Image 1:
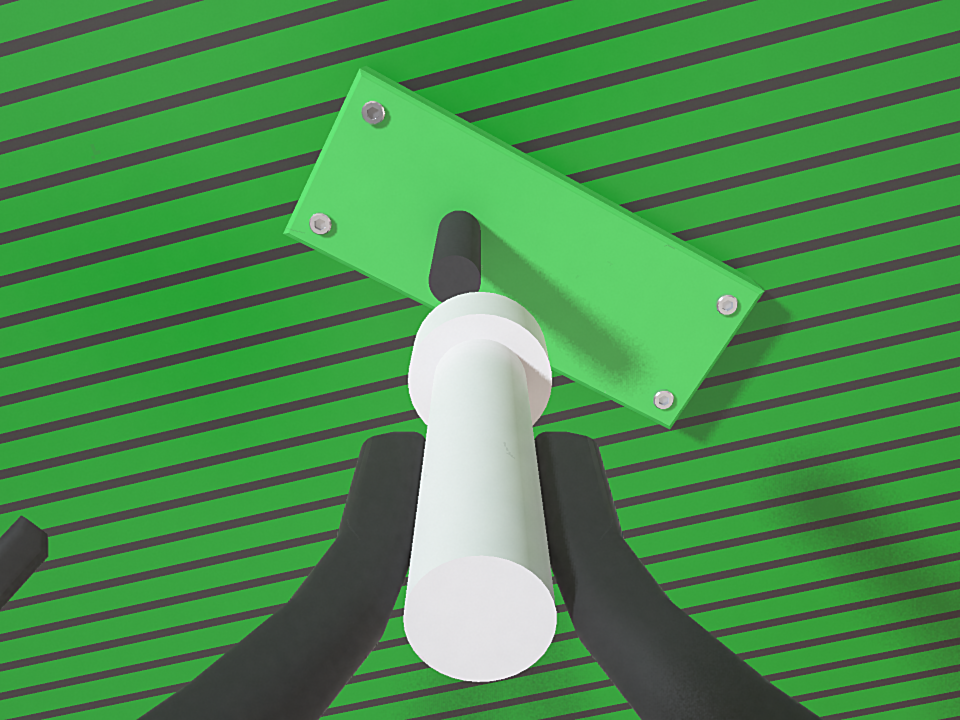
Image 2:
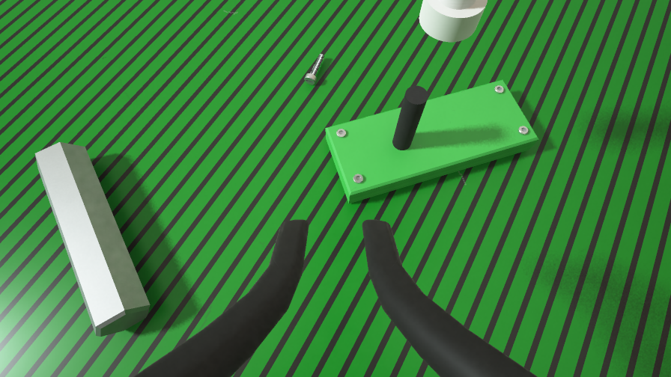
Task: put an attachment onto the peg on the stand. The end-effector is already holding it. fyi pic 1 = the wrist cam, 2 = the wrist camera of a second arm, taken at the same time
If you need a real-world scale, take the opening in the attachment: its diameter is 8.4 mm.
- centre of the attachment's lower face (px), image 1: (480, 355)
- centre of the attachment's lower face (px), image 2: (447, 20)
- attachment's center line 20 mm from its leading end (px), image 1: (480, 427)
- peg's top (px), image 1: (454, 281)
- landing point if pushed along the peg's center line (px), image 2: (424, 89)
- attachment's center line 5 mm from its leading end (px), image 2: (452, 5)
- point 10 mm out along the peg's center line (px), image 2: (422, 76)
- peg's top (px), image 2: (416, 94)
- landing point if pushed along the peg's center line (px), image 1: (480, 283)
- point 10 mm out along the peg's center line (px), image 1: (452, 300)

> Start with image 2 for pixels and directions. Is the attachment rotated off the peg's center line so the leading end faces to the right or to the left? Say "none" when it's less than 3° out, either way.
none

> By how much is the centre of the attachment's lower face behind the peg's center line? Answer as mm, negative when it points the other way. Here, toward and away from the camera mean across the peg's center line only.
+3
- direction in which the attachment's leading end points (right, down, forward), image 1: [0.00, -0.36, 0.93]
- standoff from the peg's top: 30 mm

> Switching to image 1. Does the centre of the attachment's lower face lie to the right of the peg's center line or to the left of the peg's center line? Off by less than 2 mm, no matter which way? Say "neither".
right
